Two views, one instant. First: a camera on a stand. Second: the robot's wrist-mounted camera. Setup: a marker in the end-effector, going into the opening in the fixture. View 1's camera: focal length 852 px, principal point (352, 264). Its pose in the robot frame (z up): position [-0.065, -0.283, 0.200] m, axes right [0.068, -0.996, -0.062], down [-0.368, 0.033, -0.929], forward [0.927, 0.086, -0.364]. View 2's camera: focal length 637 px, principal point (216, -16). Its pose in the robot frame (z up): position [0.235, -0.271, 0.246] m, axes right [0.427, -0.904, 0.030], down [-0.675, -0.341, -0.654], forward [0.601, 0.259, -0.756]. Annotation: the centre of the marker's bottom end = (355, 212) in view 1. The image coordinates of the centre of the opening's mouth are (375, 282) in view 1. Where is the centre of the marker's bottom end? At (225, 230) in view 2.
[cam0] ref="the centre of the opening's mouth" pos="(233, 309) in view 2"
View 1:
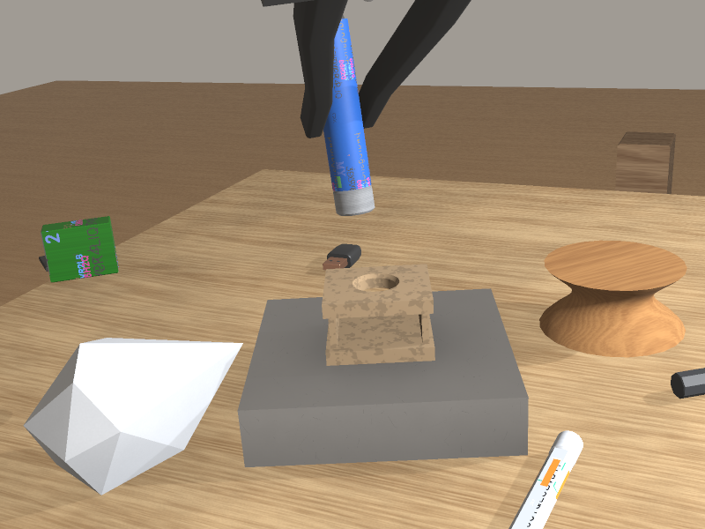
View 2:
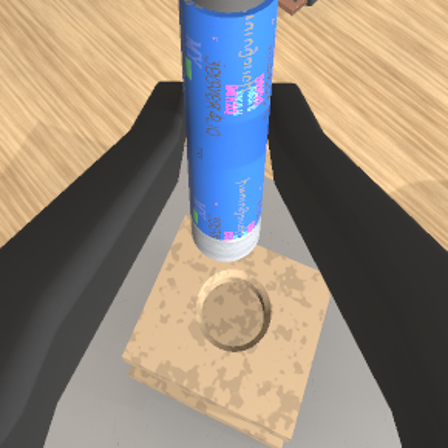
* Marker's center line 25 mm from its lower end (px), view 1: (347, 155)
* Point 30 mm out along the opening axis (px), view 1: (372, 217)
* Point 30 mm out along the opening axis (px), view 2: (239, 275)
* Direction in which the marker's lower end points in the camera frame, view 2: [0.00, 0.76, 0.65]
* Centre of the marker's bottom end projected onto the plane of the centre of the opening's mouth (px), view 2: (221, 268)
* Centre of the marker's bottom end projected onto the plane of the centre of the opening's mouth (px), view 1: (359, 275)
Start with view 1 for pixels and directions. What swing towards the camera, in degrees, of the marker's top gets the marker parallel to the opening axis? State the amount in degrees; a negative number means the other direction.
7
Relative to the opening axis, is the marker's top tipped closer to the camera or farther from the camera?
Farther
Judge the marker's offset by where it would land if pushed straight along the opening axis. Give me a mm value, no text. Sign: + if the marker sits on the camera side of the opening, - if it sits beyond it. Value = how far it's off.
-8.8
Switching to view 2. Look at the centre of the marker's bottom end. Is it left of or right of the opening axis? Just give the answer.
Left
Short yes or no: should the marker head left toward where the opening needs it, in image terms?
No
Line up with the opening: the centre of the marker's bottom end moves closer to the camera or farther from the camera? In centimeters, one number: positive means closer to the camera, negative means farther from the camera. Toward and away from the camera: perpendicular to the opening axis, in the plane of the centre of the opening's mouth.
1.00
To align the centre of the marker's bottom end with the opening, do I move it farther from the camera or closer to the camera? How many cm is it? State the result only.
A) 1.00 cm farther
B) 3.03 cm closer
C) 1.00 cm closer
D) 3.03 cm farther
C
